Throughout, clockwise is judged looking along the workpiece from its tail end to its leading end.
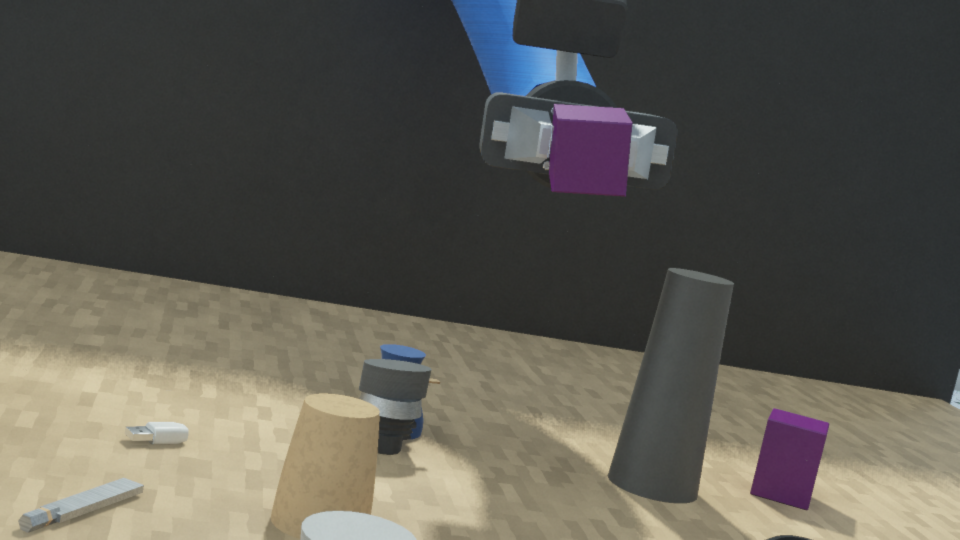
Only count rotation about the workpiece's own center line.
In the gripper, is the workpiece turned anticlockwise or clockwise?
Clockwise
